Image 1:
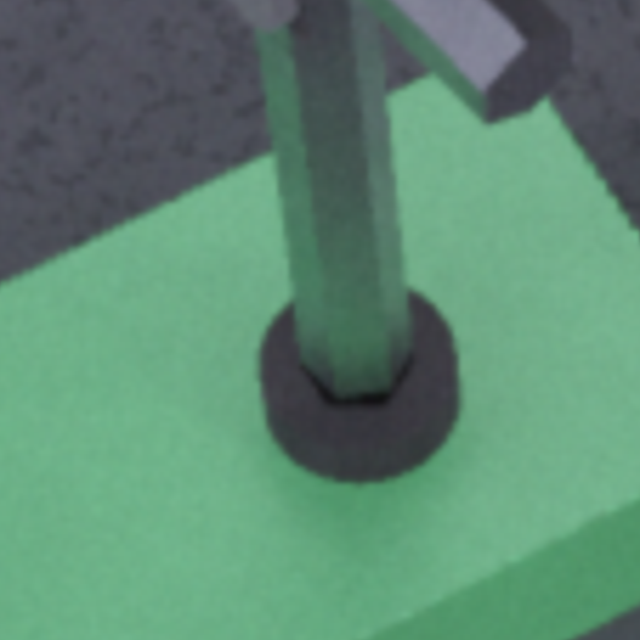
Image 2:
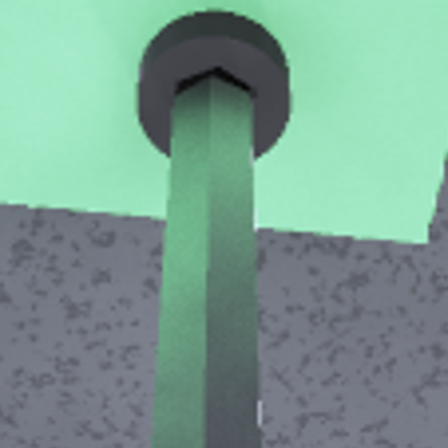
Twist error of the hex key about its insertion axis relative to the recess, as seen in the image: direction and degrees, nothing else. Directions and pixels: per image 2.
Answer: counterclockwise 9.7°
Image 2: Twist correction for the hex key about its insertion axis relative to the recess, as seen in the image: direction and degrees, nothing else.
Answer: clockwise 9.7°
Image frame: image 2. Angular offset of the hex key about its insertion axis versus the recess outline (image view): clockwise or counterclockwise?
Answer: counterclockwise
